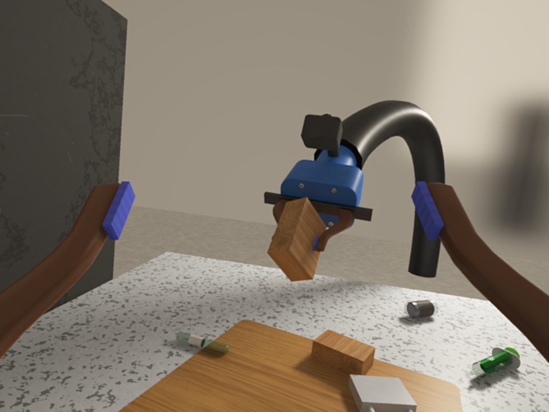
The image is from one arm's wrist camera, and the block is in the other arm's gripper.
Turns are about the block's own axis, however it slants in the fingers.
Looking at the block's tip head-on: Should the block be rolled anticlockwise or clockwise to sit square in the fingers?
clockwise
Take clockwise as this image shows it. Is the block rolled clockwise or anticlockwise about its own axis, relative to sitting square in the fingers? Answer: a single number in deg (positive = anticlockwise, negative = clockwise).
27
